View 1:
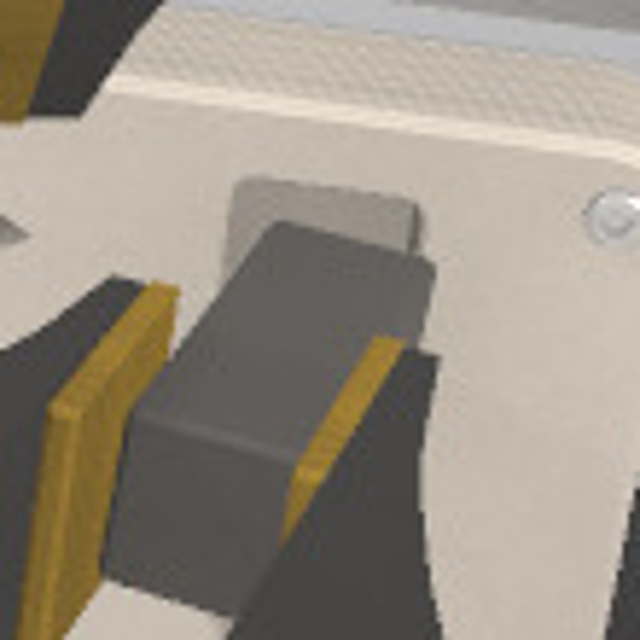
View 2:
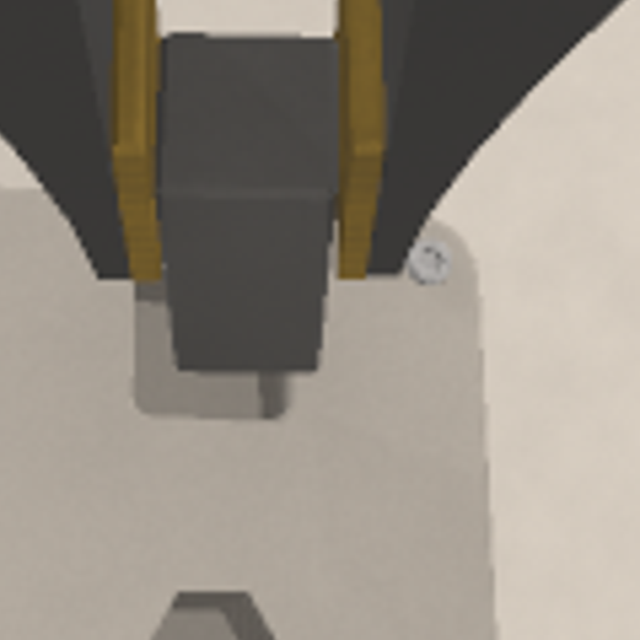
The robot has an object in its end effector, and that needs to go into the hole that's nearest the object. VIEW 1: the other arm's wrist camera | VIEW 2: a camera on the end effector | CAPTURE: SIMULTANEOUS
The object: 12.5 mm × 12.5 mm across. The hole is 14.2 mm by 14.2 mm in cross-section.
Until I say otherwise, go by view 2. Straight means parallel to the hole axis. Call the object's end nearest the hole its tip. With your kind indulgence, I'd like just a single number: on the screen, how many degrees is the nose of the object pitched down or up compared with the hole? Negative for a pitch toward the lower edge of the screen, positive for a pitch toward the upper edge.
-4°

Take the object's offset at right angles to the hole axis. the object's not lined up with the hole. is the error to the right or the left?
to the right

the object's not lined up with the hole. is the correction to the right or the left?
to the left

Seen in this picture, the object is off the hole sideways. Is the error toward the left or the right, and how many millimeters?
Toward the right, 2 mm

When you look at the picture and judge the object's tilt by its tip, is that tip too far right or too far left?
The tip is too far right.

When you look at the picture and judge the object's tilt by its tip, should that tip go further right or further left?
The tip should go further left.

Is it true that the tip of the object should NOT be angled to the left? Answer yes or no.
no

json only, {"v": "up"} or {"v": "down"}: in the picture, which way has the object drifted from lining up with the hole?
{"v": "up"}

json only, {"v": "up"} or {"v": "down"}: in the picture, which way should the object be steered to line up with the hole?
{"v": "down"}
